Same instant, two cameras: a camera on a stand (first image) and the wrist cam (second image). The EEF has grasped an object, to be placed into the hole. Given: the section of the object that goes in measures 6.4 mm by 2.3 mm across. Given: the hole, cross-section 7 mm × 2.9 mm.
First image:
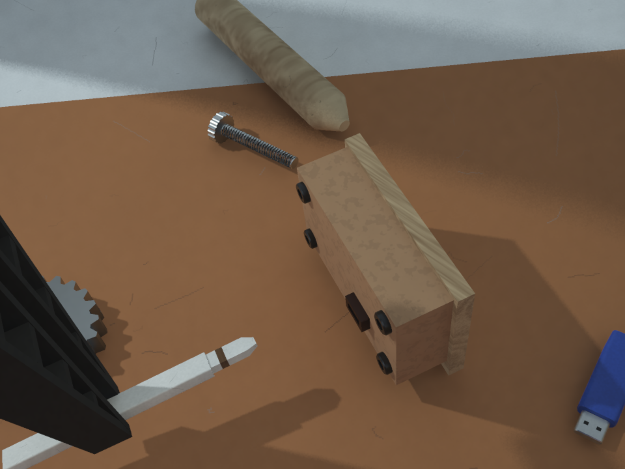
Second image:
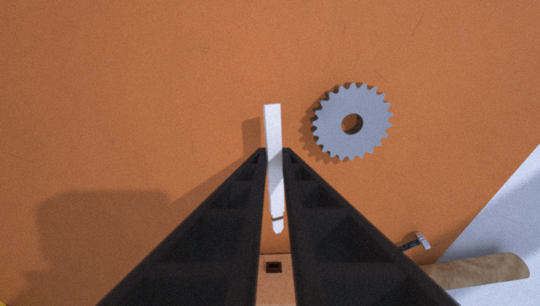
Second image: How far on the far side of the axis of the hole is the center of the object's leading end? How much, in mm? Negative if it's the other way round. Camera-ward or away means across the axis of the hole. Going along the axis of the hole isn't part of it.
-2.2
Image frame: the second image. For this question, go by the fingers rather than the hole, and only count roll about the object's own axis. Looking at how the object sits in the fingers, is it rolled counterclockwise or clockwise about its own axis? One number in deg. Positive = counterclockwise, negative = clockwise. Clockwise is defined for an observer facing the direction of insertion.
21
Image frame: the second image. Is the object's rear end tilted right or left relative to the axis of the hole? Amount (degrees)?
0°
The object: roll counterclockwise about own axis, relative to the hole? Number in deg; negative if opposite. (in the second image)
21
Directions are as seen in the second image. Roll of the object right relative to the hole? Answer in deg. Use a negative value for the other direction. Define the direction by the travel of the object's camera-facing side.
21
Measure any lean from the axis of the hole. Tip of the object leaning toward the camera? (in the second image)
Yes
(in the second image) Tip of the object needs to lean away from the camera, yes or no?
Yes
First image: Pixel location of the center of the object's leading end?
[255, 341]
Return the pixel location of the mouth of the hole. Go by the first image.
[353, 314]
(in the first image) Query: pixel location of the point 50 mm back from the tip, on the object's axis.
[94, 420]
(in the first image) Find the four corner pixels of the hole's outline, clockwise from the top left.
[347, 302], [358, 320], [359, 325], [348, 307]
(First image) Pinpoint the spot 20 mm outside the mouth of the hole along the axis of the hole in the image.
[292, 342]
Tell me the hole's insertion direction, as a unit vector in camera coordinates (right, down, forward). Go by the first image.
[0.90, -0.39, 0.18]
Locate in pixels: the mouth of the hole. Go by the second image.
[273, 265]
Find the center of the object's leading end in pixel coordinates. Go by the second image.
[278, 232]
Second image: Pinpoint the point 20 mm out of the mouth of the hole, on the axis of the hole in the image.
[272, 242]
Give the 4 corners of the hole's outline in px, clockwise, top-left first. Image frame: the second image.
[268, 264], [279, 263], [279, 267], [268, 267]
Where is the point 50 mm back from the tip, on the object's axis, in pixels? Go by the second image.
[274, 154]
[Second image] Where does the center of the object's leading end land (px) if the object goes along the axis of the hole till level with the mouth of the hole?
[280, 268]
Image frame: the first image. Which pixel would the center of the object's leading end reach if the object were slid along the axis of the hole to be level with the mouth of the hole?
[346, 299]
